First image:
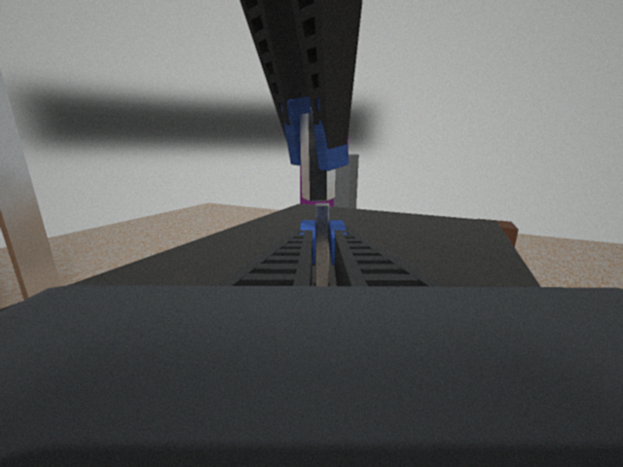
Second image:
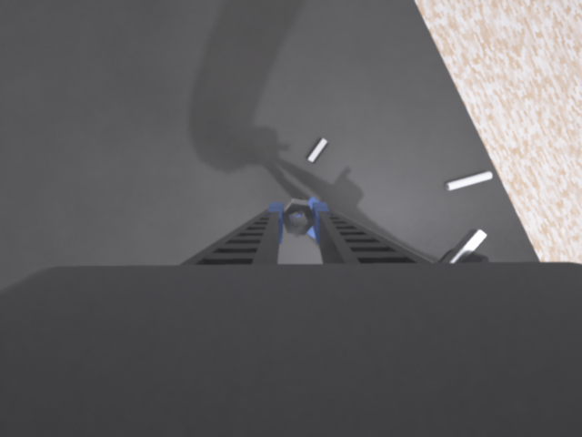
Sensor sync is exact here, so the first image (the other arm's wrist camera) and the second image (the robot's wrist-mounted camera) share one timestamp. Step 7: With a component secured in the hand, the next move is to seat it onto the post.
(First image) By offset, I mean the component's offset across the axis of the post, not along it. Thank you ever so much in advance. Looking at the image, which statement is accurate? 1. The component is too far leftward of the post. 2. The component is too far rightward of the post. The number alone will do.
1
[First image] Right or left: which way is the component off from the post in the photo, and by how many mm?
Left, 1.9 mm
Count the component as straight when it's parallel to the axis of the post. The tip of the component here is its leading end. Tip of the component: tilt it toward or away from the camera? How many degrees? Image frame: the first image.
Toward, 3.0°
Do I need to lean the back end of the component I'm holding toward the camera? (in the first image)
No.
